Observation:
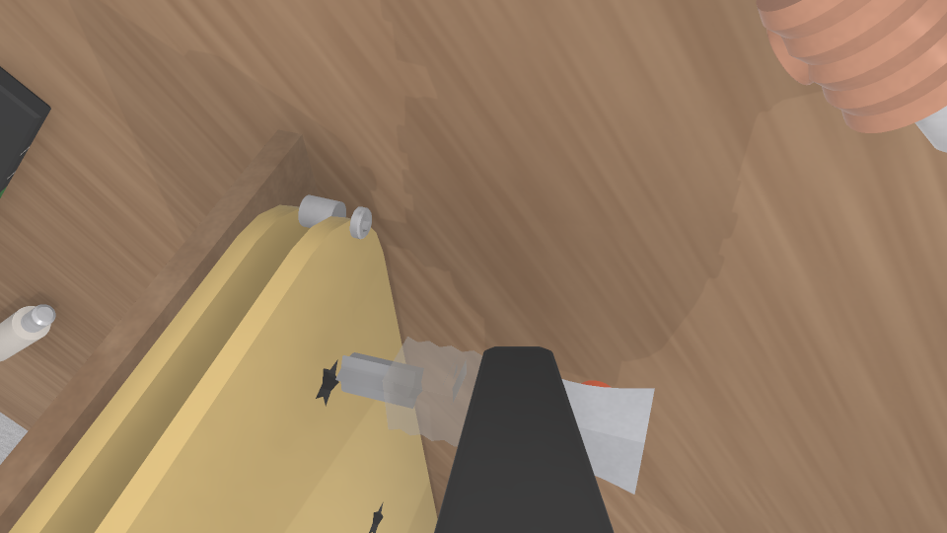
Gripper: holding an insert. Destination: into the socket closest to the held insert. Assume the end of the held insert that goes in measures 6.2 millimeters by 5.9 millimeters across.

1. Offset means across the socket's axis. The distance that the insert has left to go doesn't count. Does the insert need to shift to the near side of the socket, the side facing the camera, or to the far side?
far

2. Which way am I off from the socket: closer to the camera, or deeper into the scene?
Closer to the camera.

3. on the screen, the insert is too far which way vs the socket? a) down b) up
b

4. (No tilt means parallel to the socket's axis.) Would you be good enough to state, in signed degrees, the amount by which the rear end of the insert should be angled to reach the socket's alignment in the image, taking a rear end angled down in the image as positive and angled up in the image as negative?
+2°

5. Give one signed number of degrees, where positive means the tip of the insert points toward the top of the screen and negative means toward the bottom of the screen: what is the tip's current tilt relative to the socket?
-2

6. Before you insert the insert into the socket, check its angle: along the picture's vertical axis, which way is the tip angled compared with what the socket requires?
Down

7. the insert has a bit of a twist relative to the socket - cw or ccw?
cw

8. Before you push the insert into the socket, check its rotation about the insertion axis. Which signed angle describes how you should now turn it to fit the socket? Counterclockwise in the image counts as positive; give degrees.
+11°
